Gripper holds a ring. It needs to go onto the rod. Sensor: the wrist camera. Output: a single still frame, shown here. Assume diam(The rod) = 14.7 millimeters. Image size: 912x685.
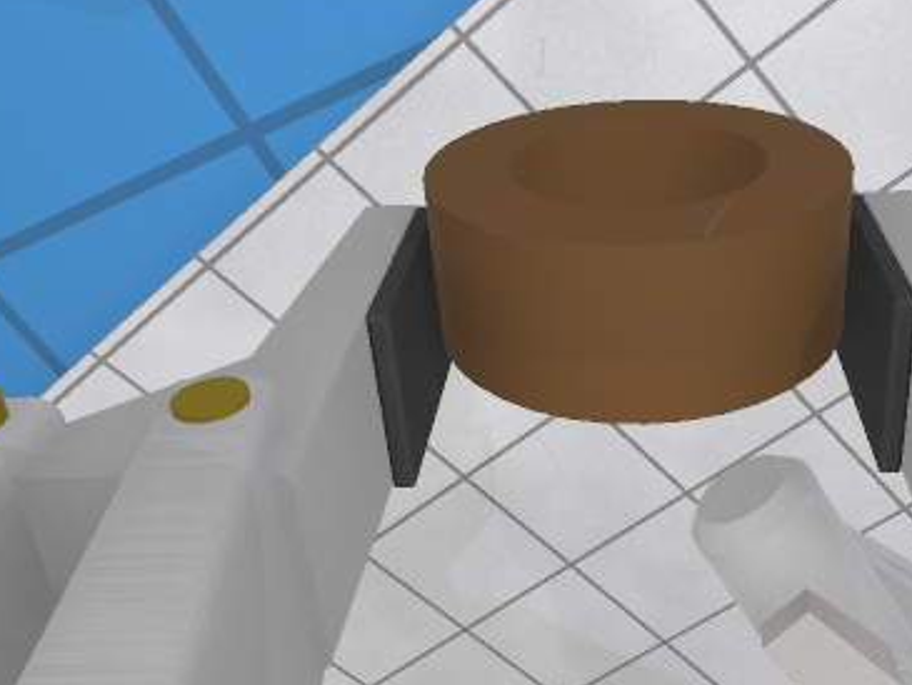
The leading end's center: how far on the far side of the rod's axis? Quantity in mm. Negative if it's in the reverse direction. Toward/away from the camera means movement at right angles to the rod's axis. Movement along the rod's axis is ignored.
-1.9
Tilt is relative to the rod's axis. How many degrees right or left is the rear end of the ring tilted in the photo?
27° right.
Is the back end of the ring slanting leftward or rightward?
It slants rightward.
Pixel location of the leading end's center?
(642, 316)
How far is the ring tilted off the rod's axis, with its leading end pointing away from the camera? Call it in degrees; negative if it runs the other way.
13
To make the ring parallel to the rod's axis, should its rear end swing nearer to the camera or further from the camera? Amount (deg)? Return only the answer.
13 degrees further
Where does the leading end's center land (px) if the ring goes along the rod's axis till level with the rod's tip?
(755, 490)
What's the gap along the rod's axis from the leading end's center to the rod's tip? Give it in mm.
22.9 mm
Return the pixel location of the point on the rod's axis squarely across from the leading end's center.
(629, 318)
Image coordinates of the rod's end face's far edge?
(728, 468)
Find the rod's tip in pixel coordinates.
(741, 488)
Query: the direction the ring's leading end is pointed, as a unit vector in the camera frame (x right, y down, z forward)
[0.03, 0.88, 0.47]
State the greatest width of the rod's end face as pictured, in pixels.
100
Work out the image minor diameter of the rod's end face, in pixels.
49
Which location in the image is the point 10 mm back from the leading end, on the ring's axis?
(639, 222)
